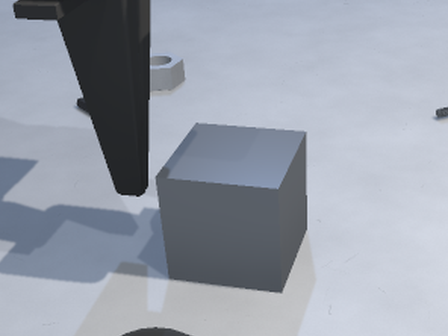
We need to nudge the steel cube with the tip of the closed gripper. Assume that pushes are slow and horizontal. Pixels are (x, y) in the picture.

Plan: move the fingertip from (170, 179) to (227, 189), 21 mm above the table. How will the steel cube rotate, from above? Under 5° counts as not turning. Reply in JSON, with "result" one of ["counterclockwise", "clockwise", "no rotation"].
{"result": "clockwise"}
